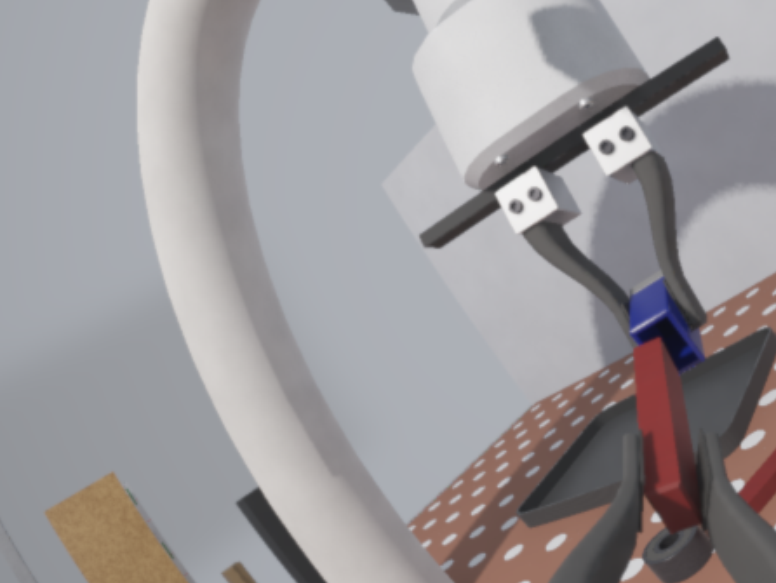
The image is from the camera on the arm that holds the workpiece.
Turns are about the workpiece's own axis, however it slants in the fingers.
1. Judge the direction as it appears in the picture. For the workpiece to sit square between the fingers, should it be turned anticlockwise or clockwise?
Clockwise

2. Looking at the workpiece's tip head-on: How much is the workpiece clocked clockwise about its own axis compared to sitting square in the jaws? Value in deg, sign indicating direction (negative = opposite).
25

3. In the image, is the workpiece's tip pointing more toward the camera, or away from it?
Away
